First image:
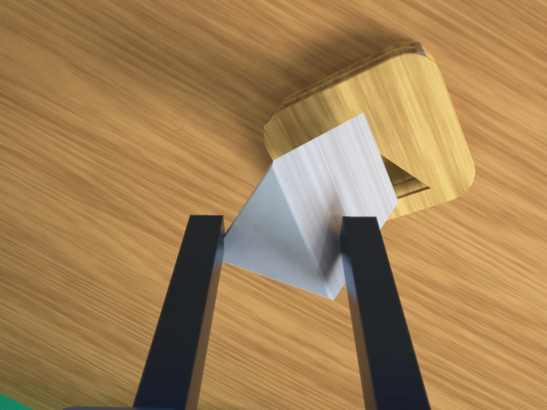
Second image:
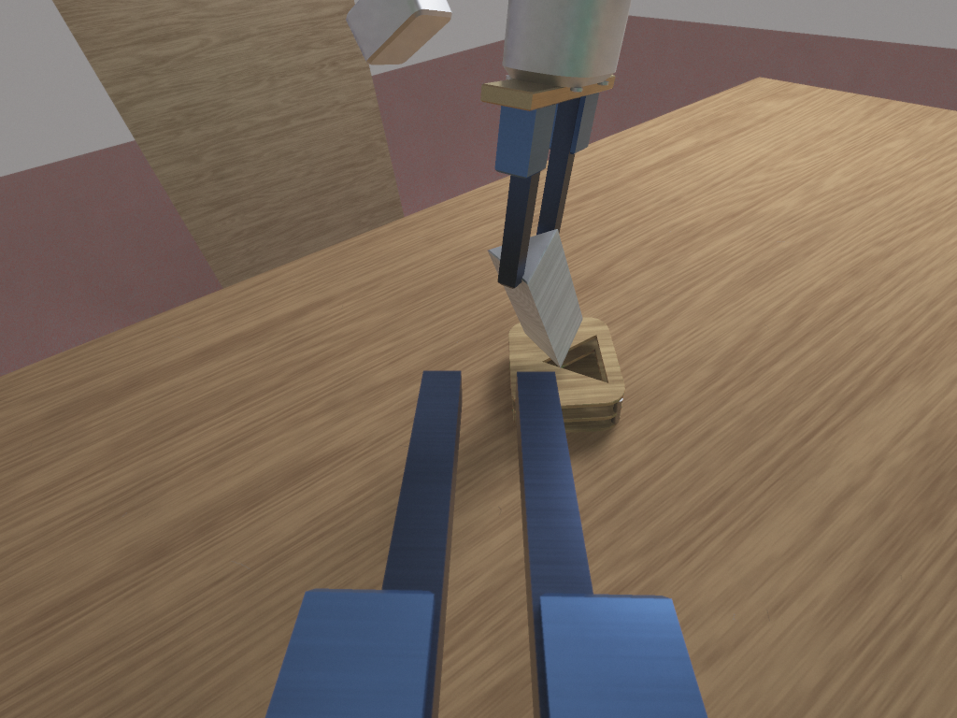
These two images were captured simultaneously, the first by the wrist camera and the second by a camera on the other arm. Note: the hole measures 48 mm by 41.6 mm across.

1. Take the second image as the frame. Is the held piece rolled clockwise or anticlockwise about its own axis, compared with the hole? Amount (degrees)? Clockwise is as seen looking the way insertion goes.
clockwise, 30°
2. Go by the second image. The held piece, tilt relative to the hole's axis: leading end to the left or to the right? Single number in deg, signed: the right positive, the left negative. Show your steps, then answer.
Leading end at (555, 340)
50 mm back along its center line: (537, 291)
If it were straight, that would be at (557, 278)
The difference has a component of 18.4 px to the left
At about 1.7 px/mm, that's 18.4 / 1.7 = 10.8 mm
Its back end leans asin(10.8 / 50) = 12° that way, so its leading end points to the right
Final answer: 12
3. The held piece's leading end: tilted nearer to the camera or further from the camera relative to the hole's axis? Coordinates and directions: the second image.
further
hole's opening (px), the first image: (371, 181)
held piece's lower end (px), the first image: (356, 166)
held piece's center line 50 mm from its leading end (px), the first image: (312, 204)
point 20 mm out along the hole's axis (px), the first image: (370, 201)
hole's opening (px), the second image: (582, 359)
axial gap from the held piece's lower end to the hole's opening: 18.6 mm
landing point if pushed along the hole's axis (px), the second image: (555, 359)
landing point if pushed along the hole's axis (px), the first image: (358, 149)
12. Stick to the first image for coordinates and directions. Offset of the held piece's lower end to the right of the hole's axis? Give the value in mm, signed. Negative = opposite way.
-7.4
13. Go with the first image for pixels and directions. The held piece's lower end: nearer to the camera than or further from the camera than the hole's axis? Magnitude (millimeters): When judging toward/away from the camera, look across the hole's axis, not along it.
nearer, 16.6 mm
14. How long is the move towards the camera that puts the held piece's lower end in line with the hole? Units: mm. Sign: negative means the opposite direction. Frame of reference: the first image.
-16.6
